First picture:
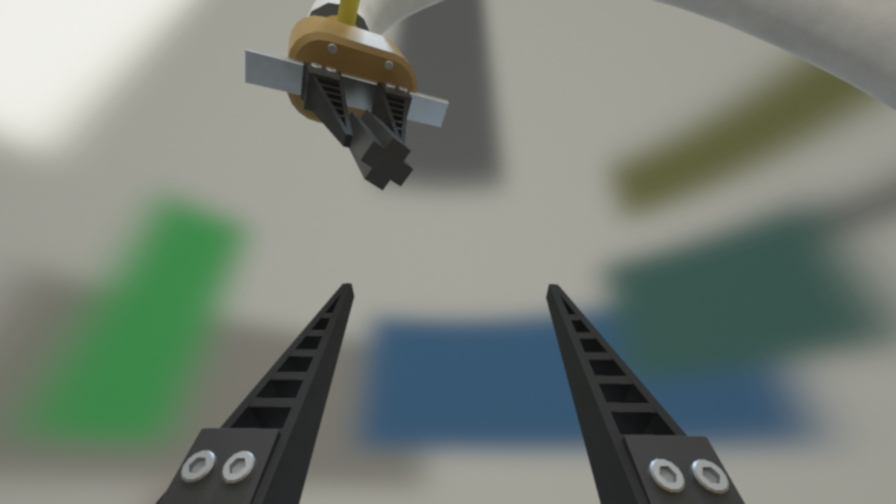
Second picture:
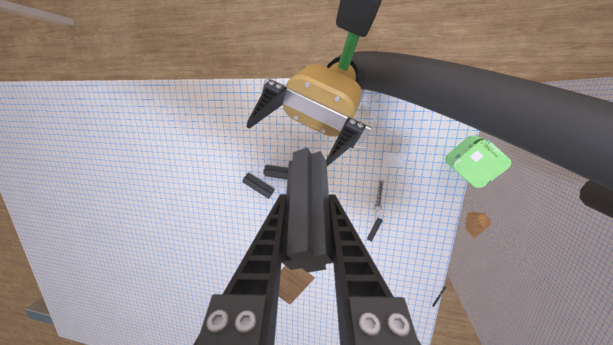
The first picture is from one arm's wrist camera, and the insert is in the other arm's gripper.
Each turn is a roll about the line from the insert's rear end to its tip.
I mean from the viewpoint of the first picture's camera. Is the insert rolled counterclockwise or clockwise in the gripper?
Clockwise
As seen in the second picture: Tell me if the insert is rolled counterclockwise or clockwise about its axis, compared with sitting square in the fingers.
Counterclockwise
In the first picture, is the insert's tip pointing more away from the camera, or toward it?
Toward
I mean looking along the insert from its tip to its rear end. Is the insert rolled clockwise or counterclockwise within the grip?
Clockwise
